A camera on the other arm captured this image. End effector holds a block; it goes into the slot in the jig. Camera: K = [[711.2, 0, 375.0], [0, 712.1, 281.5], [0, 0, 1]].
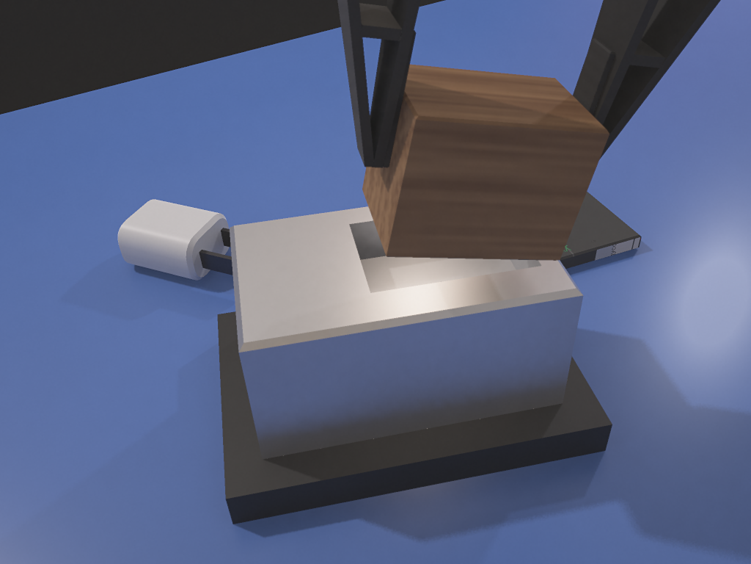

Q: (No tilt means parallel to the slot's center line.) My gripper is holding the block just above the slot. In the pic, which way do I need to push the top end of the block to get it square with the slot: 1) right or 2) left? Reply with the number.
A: 2
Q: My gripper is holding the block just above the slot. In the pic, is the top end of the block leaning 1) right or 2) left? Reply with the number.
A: 1
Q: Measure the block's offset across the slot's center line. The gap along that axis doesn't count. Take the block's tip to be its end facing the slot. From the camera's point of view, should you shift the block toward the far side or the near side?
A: The far side
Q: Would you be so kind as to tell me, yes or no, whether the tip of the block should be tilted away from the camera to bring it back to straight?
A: Yes
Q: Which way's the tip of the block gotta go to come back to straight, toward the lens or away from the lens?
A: Away
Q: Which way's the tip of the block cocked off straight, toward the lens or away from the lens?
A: Toward
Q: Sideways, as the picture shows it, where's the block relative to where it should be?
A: Too far right
